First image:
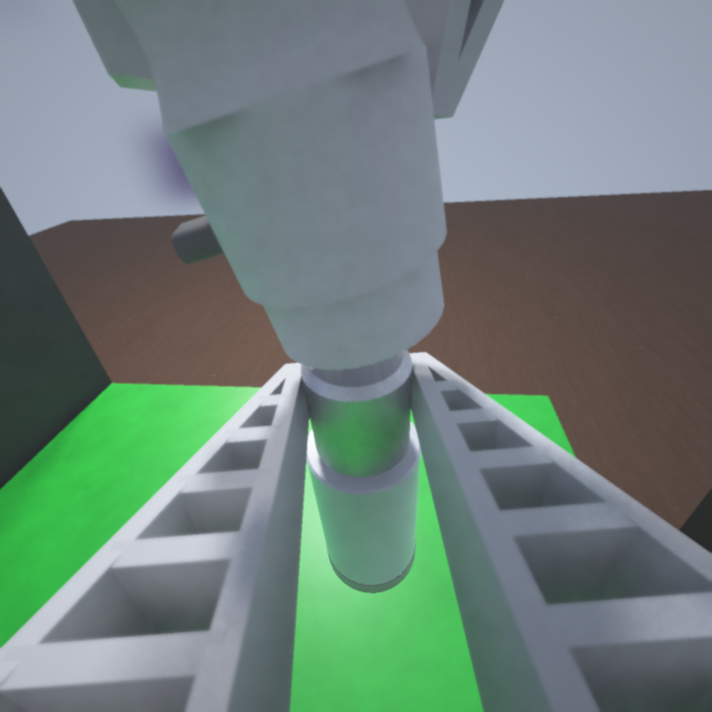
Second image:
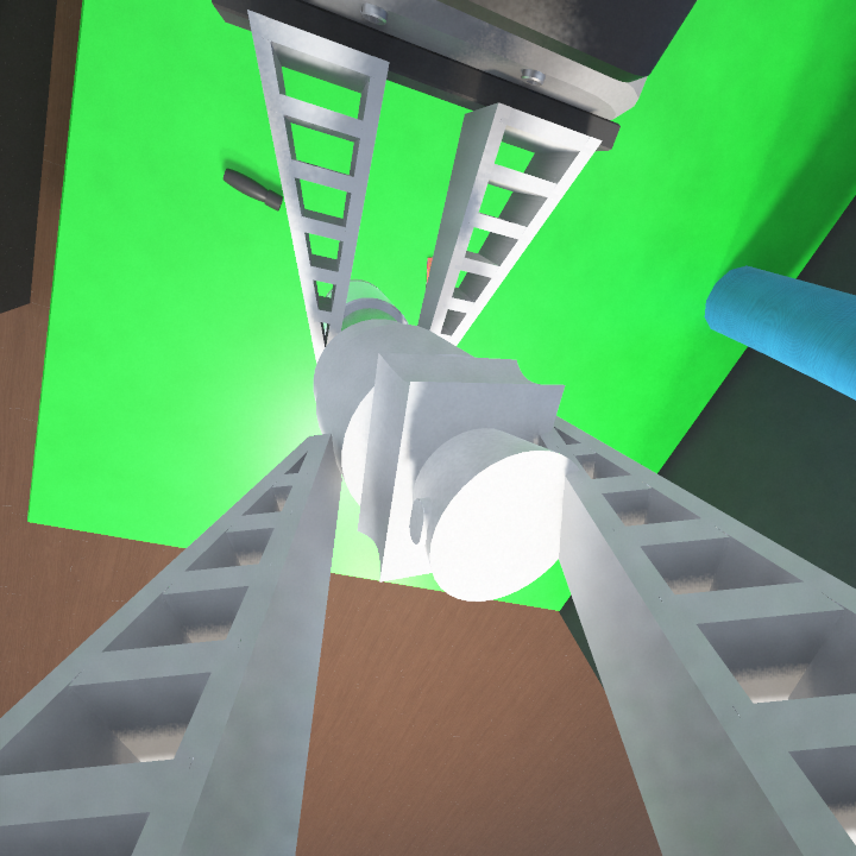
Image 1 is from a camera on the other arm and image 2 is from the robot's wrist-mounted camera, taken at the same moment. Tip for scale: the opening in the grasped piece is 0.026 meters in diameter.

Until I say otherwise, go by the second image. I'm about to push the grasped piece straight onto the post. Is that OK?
Not yet. Swing the grasped piece's rear end 9° to the left and 6° nearer to the camera, pivoting on its leading end. Shift the grasped piece 2 mm to the right and 1 mm nearer to the camera. Then guide it straight on.
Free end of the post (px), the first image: (355, 355)
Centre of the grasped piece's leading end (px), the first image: (359, 315)
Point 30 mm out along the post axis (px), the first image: (343, 215)
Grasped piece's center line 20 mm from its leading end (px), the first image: (332, 222)
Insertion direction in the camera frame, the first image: [0.07, 0.79, 0.61]
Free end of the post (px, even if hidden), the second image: (379, 367)
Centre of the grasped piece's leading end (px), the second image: (376, 381)
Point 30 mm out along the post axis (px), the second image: (395, 403)
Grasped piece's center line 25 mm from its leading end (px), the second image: (409, 418)
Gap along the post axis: 9 mm
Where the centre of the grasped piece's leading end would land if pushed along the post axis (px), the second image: (372, 372)
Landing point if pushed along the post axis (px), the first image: (362, 350)
